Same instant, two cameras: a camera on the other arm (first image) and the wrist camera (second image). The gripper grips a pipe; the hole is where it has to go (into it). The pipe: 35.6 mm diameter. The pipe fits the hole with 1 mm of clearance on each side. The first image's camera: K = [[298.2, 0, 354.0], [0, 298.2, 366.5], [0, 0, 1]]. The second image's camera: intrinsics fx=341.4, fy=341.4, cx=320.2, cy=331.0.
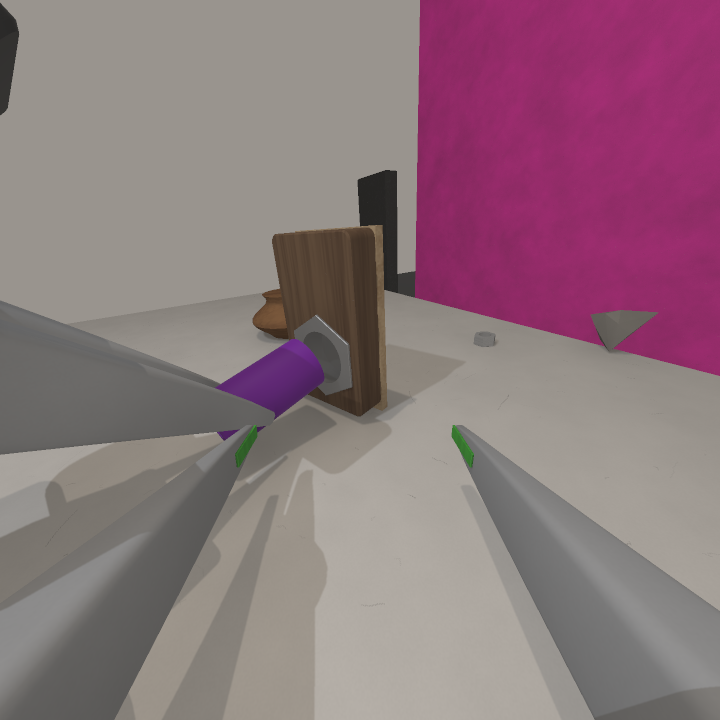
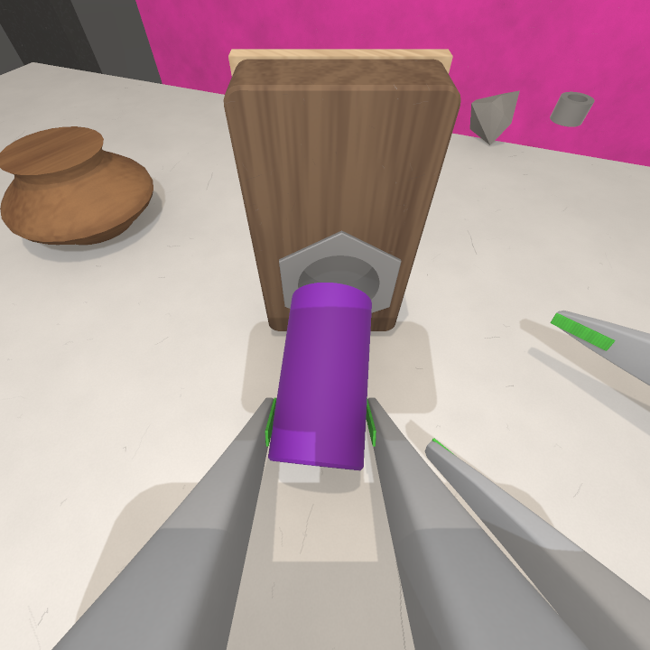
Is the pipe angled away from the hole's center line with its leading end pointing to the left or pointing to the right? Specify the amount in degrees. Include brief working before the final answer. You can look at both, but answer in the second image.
Leading end at (331, 302)
50 mm back along its center line: (320, 416)
If it were straight, that would be at (334, 409)
The difference has a component of 15.1 px to the left
At about 2.66 px/mm, that's 15.1 / 2.66 = 5.7 mm
Its rear end leans asin(5.7 / 50) = 7° that way, so its leading end points to the right
Answer: right, 7°

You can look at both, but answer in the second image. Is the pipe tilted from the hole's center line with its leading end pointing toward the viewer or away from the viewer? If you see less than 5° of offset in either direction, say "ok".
toward

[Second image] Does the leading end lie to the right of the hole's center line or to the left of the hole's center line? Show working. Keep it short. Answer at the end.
Leading end at (331, 302), hole at (338, 286)
Gap along the axis ≈ 10.3 mm
Pushed straight in, it lands at (331, 285)
Its miss has a component of 7.3 px to the left
Scale that way ≈ 2.16 px/mm
Offset = 7.3 / 2.16 = 3.4 mm
Answer: left
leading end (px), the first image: (306, 361)
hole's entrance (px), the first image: (320, 358)
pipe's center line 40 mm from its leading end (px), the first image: (255, 397)
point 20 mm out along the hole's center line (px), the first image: (298, 368)
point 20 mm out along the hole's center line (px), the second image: (339, 320)
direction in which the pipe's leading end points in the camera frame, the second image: [0.10, -0.92, 0.37]
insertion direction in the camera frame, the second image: [0.00, -0.81, 0.58]
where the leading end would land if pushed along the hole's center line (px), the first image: (317, 356)

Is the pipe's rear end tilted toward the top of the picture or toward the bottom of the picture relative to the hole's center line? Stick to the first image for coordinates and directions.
down
